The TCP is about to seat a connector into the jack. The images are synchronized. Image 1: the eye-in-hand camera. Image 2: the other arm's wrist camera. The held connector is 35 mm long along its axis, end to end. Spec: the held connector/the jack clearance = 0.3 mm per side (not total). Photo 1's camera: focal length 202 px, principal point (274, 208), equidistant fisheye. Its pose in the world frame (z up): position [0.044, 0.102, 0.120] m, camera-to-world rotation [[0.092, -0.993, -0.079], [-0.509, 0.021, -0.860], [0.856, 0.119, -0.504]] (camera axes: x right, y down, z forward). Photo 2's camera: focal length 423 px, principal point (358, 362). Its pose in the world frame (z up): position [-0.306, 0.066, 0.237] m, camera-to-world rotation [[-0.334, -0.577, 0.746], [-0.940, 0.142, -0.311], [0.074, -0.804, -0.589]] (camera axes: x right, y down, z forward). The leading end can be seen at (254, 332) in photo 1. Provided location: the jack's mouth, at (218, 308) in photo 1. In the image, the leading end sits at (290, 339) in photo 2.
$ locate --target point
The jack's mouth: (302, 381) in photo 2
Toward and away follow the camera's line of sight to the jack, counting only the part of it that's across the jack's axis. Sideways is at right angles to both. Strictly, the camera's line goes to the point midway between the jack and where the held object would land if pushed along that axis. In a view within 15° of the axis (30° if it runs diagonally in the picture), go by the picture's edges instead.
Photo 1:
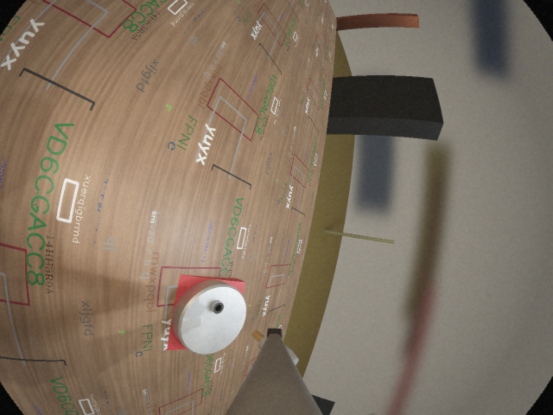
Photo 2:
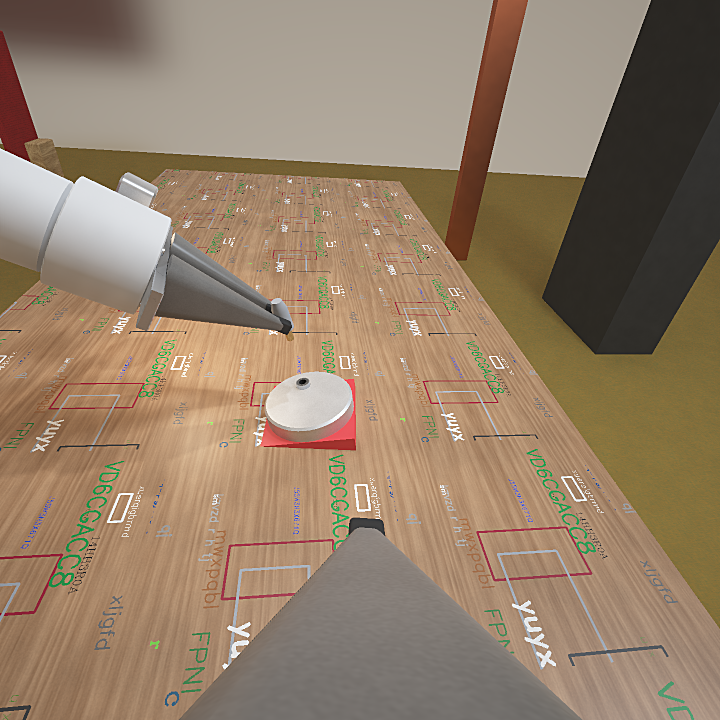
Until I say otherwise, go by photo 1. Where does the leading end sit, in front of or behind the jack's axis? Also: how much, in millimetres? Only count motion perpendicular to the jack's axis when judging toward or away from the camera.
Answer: In front, 0.8 mm
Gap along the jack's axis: 41.0 mm
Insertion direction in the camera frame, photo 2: [0.11, 0.80, 0.59]

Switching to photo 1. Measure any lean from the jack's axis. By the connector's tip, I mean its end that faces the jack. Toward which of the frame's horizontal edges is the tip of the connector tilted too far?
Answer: Toward the top edge

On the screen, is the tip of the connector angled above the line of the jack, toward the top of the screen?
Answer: Yes
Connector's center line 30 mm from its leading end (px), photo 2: (278, 306)
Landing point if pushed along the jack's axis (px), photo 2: (301, 382)
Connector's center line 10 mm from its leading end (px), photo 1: (264, 341)
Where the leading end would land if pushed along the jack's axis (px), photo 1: (217, 308)
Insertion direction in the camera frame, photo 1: [-0.76, -0.06, 0.65]
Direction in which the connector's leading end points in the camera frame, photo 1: [-0.68, -0.13, 0.72]
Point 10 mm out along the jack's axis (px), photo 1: (226, 313)
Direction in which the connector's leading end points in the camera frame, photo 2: [0.18, 0.73, 0.66]

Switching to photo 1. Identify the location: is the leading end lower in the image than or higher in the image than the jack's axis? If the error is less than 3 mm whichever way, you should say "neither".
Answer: neither
